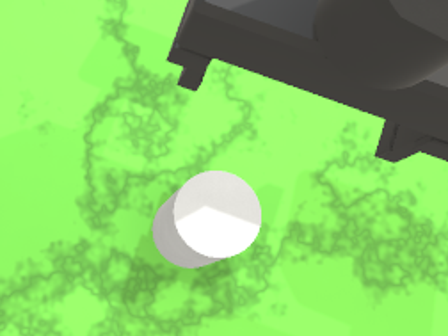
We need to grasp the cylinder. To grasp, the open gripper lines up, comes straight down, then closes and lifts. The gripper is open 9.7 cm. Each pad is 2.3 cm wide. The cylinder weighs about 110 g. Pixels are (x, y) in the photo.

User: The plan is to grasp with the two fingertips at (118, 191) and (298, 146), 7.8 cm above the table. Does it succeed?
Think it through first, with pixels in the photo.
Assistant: Way in: clear.
Between the pads: nothing. They close 0.6 cm short of it.
Answer: No
